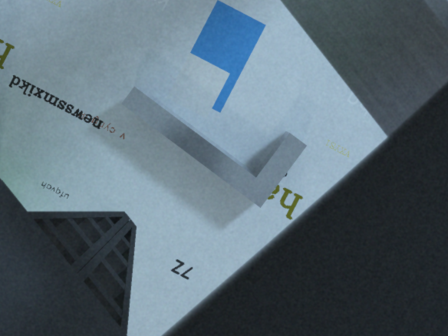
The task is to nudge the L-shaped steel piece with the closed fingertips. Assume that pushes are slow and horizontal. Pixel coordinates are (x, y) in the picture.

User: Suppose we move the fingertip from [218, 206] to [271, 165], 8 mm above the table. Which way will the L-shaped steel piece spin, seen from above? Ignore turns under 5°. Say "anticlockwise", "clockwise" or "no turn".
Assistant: anticlockwise
